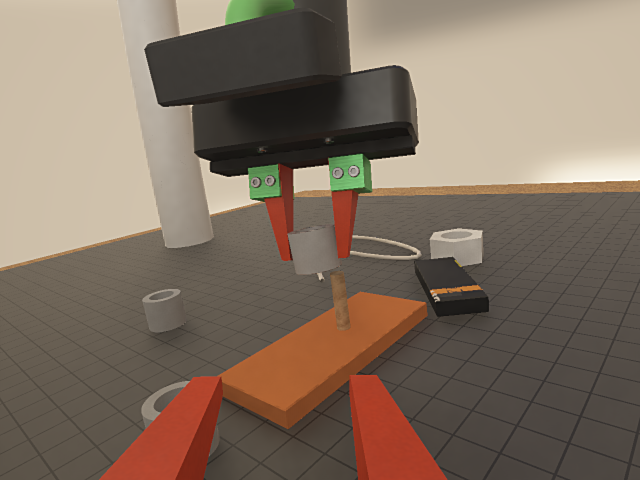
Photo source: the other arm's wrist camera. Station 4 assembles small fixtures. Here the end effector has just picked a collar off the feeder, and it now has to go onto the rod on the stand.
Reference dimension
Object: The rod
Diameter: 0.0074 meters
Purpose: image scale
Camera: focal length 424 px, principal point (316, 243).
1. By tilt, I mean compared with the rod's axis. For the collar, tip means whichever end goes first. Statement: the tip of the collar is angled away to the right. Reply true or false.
true

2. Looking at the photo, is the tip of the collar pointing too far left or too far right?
It's pointing too far right.

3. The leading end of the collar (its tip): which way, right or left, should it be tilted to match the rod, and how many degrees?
Left, 4°

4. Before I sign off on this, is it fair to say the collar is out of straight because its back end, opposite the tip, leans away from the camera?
Yes

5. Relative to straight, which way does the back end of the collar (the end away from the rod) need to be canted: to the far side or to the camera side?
Camera side

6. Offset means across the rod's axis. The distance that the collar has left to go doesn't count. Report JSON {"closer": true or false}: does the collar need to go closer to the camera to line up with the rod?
{"closer": true}

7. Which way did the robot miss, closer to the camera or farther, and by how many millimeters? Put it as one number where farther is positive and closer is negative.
+3.1 mm

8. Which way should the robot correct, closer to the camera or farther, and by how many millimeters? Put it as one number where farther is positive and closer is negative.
-3.1 mm

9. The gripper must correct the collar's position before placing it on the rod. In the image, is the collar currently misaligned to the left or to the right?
To the left

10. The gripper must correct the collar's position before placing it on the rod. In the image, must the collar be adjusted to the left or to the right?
To the right
